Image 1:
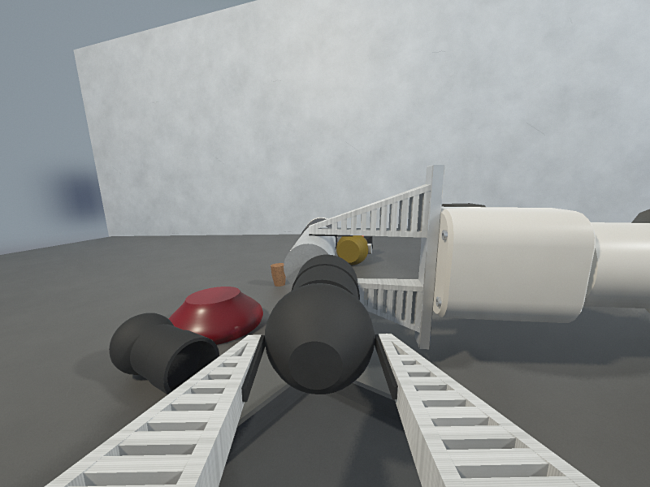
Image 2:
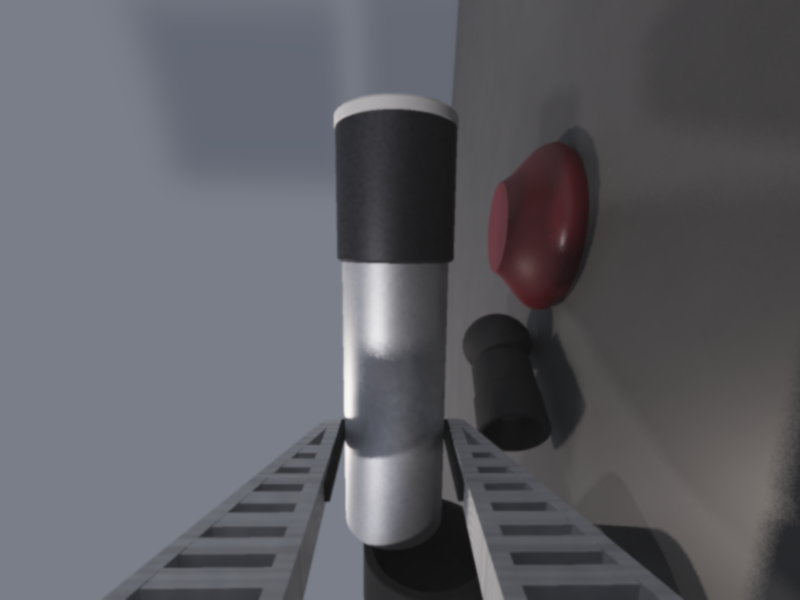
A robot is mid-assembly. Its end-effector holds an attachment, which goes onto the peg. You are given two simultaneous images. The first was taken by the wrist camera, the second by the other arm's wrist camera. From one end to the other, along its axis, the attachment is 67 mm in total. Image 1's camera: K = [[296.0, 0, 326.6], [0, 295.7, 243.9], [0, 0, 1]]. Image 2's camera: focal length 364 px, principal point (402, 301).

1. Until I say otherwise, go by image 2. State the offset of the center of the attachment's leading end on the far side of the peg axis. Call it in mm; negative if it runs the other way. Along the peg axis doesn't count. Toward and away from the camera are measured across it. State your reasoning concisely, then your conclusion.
Image 2: leading end at (428, 539), peg at (394, 511)
Image 1: leading end at (327, 284), peg at (308, 268)
Let g be the gap along the axis, d the offset away from image 2's camera, and s the offset to the right in image 2
s ≈ 8.5 mm
In image 2 it looks 5.9 mm out along the axis: 0.78 g - 0.62 d + 0.03 s = 5.9
In image 1 it looks 11.5 mm across the axis (right is positive): -0.92 d + 0.4 s = 11.5
Solving: g = 0.2 mm, d = -8.8 mm
So: -8.8
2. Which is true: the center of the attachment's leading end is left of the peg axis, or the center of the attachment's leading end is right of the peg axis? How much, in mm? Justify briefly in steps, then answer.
Leading end at (428, 539), peg at (394, 511)
Gap along the axis ≈ 0.2 mm
Pushed straight on, it lands at (428, 539)
Its miss has a component of 34.4 px right
Scale that way ≈ 4.03 px/mm
Offset = 34.4 / 4.03 = 8.5 mm
So: 8.5 mm right
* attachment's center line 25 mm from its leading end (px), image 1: (324, 304)
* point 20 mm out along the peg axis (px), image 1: (303, 281)
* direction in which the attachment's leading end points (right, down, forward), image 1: [0.05, -0.21, 0.98]
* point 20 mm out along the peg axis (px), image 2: (393, 578)
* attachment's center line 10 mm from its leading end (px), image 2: (427, 576)
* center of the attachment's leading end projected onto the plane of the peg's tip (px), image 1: (327, 283)
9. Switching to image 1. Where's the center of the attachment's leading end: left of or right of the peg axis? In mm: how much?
10.9 mm right
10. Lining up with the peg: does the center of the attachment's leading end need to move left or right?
left
